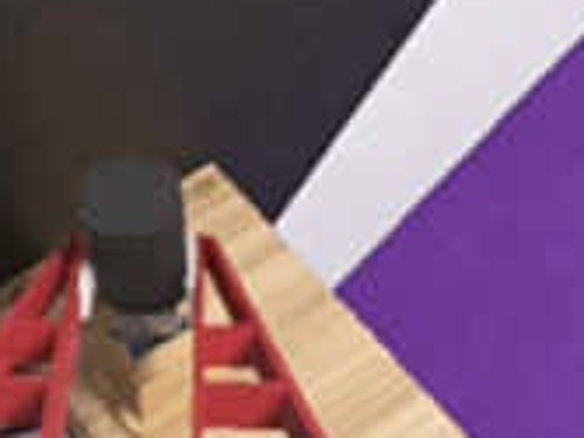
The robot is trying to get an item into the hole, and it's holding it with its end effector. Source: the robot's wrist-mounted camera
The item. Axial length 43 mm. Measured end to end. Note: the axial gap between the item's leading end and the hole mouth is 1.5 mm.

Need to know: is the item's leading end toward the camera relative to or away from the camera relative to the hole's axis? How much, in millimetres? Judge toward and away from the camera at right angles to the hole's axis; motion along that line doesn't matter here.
1.5 mm away
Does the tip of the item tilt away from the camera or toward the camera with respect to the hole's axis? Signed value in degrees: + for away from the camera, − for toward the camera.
5.3
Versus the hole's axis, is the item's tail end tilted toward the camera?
yes
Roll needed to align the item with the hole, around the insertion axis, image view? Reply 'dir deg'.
ccw 37.0
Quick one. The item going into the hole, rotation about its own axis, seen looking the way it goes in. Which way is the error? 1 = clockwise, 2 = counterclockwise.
1
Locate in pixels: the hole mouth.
(151, 329)
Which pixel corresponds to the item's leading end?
(148, 318)
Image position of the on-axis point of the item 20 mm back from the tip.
(141, 268)
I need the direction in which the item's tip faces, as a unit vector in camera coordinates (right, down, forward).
[0.09, 0.44, 0.89]
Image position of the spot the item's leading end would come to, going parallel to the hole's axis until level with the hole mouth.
(148, 322)
